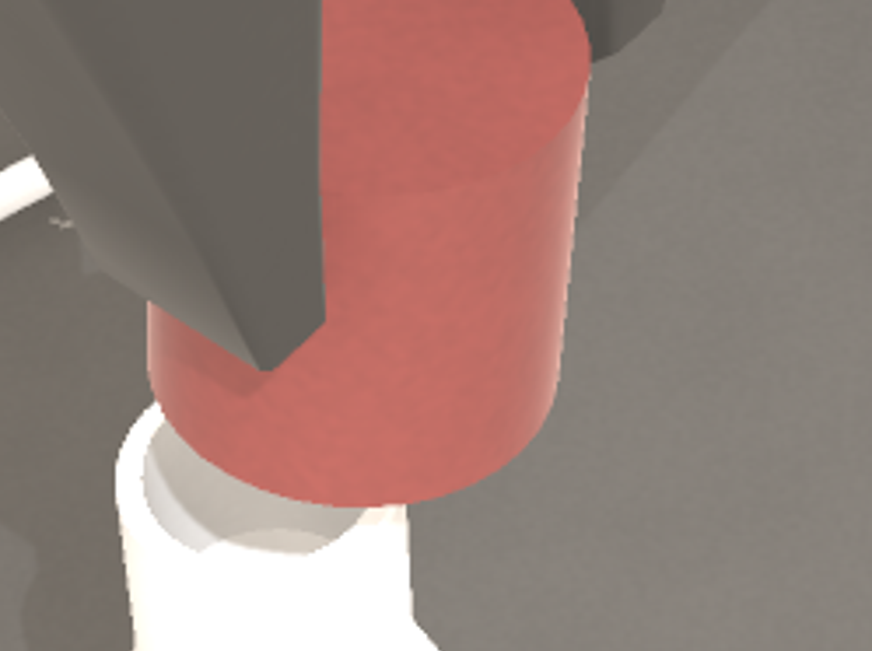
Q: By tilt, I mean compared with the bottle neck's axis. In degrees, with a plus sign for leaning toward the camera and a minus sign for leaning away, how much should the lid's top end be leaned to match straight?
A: +5°
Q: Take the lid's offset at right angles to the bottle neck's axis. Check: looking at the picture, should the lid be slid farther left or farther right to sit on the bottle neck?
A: Farther left
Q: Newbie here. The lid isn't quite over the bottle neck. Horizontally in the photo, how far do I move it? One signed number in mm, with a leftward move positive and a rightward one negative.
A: +5 mm
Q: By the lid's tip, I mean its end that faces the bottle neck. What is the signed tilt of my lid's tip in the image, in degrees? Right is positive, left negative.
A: -5°
